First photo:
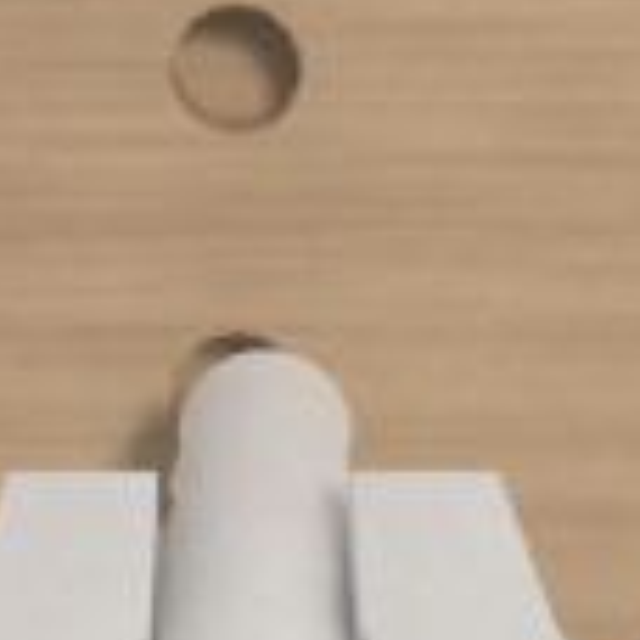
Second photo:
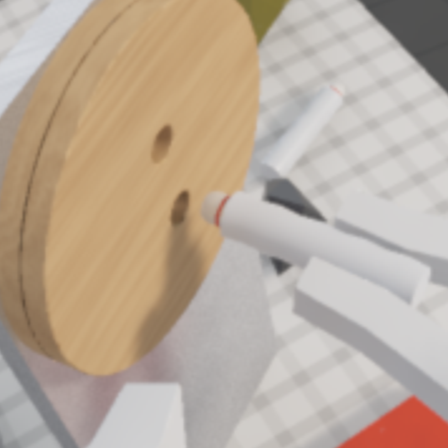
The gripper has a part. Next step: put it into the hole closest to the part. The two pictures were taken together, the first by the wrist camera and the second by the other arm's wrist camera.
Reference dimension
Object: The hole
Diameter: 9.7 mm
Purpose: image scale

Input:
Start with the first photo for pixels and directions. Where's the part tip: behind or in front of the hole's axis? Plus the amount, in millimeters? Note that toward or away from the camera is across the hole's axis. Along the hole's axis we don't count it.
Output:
In front, 2.1 mm

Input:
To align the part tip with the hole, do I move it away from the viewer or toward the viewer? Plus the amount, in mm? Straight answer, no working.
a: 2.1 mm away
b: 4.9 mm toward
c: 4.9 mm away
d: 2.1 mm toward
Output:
a

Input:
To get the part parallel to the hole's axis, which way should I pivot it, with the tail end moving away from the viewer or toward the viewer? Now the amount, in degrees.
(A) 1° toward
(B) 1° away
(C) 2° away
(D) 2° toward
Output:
D

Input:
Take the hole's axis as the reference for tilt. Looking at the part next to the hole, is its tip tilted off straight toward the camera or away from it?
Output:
Its tip is tilted off toward the camera.
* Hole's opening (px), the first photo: (236, 395)
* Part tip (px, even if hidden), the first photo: (266, 397)
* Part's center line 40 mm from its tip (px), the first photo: (254, 612)
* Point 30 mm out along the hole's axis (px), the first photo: (234, 530)
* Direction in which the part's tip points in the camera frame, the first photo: [0.02, -0.38, 0.92]
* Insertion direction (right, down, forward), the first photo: [0.00, -0.35, 0.94]
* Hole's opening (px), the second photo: (180, 208)
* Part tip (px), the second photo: (207, 204)
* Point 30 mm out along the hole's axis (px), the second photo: (284, 244)
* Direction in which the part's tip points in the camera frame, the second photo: [-0.90, -0.39, 0.19]
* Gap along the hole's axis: 6.9 mm
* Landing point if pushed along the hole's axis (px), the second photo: (183, 196)
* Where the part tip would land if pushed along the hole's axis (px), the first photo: (266, 370)

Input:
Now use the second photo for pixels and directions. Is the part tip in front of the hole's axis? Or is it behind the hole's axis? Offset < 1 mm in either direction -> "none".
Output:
none

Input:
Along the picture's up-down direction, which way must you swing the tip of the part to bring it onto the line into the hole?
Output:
Downward
